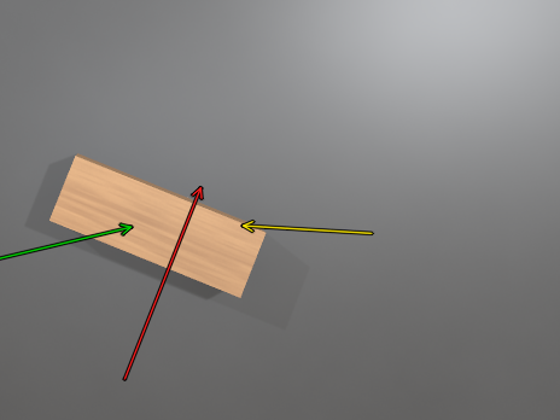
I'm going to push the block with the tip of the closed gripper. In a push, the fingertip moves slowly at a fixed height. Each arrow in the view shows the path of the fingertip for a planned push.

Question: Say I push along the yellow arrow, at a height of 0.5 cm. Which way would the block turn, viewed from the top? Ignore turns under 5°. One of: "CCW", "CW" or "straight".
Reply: straight
